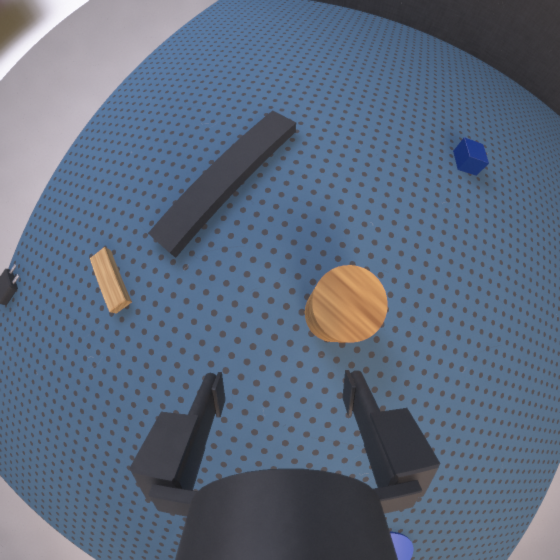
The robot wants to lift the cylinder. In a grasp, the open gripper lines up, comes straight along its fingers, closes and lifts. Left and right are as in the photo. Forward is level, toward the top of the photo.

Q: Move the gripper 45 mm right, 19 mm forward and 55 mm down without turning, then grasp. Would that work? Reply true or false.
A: false
